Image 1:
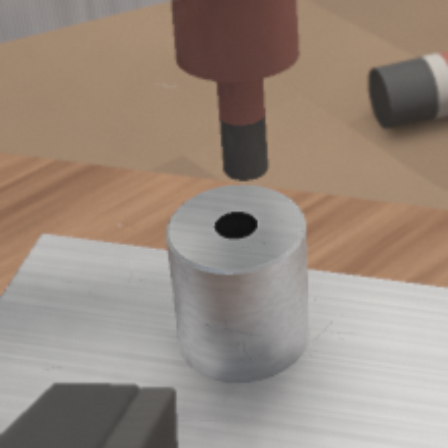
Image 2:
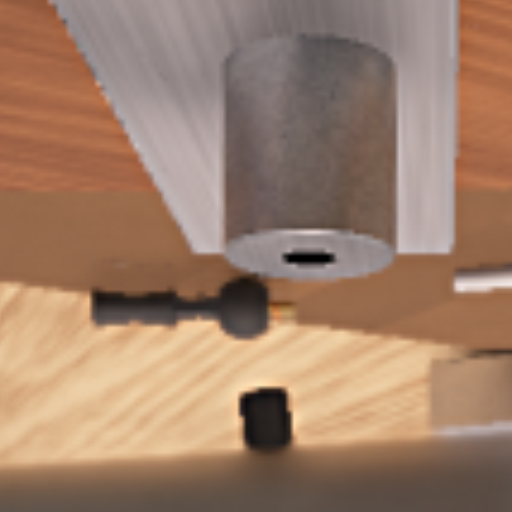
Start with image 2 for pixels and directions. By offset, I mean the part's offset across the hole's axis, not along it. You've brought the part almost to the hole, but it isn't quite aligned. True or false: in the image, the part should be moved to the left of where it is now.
False
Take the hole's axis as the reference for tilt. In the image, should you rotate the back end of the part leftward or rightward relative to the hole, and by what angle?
Leftward, 6°
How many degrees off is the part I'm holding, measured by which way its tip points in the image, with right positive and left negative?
-6°
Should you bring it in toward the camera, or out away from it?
In toward the camera
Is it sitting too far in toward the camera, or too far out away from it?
Too far out away from it
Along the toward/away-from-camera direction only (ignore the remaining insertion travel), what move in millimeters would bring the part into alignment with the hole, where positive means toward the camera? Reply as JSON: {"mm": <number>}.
{"mm": 3.7}
